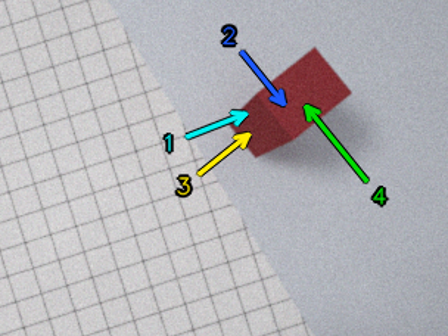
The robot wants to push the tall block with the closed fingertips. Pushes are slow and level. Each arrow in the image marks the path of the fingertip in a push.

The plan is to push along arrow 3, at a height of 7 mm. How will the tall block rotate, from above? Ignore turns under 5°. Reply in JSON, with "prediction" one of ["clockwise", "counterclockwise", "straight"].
{"prediction": "straight"}
